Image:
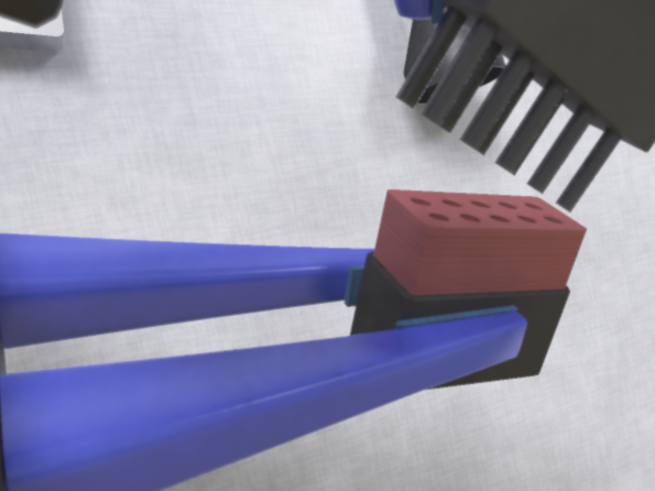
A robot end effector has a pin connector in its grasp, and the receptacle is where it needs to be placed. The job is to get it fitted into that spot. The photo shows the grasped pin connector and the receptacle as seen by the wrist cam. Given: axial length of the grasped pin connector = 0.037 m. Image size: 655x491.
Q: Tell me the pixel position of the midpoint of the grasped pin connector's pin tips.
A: (489, 159)
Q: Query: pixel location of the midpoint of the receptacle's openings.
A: (490, 210)
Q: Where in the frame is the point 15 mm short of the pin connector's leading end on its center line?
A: (544, 73)
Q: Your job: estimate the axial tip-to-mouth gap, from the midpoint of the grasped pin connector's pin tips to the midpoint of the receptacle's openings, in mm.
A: 21.2
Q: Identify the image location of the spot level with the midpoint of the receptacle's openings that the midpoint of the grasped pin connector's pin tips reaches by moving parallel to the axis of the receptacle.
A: (455, 278)
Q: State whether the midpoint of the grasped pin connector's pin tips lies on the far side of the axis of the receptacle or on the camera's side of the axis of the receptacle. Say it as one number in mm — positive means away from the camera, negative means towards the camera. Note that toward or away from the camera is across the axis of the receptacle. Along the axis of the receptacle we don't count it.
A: -42.4
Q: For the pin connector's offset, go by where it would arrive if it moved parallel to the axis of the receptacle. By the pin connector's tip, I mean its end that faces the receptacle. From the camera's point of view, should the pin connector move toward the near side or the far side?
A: Toward the far side.
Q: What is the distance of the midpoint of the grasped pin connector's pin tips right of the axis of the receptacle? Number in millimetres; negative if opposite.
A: -2.8
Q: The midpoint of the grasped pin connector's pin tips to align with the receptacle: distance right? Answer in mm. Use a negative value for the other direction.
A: 2.8
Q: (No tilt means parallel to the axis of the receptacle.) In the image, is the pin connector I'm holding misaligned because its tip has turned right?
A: No
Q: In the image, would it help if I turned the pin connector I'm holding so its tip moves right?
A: Yes
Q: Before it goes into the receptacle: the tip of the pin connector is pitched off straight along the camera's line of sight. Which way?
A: Toward the lens
